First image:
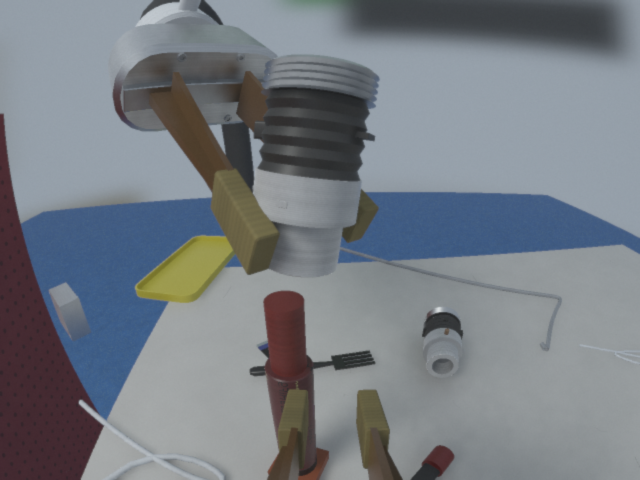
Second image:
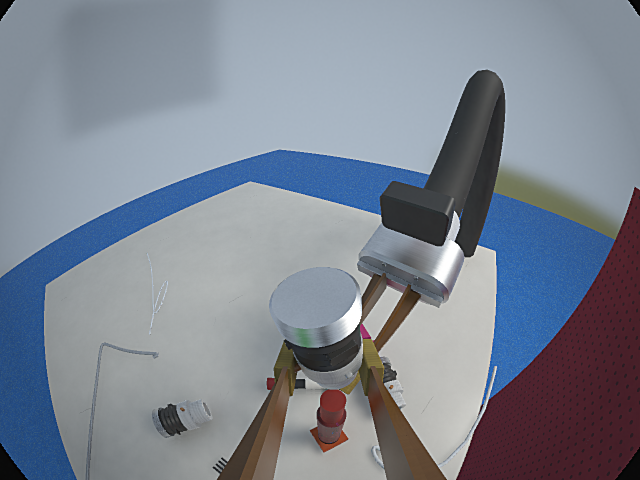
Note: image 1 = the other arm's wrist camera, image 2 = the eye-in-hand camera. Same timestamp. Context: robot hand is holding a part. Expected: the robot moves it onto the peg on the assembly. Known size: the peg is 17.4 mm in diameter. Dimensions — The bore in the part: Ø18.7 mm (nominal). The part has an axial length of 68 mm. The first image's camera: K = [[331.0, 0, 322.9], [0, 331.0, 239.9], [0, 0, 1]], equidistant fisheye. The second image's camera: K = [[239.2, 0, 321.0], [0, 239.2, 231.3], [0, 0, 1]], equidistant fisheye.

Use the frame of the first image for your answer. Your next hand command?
Tilt the part's back end 8.2° to the left and 4.7° toward the viewer, pivoting on its bottom. Move the part 0.0065 m to the left and 0.0111 m away from the viewer. Then push it straight on.
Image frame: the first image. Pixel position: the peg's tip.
(283, 300)
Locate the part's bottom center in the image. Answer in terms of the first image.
(298, 262)
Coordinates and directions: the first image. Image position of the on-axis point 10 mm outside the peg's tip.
(282, 279)
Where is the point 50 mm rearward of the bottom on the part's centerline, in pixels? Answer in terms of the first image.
(315, 120)
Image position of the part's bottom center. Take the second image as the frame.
(334, 369)
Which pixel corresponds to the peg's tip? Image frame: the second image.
(333, 400)
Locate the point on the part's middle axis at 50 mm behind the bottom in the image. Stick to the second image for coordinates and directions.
(320, 321)
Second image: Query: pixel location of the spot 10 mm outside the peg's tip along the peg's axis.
(333, 395)
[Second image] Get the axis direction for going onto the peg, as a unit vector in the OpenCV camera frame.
[0.00, 0.86, 0.51]
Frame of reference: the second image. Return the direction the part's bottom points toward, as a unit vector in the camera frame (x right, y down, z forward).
[0.17, 0.85, 0.49]
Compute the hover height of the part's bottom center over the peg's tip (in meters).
0.0226 m
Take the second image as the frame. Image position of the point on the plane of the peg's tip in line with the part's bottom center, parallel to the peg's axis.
(333, 383)
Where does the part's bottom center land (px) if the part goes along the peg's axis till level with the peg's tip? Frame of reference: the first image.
(300, 314)
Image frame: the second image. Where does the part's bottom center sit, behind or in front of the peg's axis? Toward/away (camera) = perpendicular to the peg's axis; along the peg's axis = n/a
Behind
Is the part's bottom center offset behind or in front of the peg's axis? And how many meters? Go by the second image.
Behind, 0.0128 m
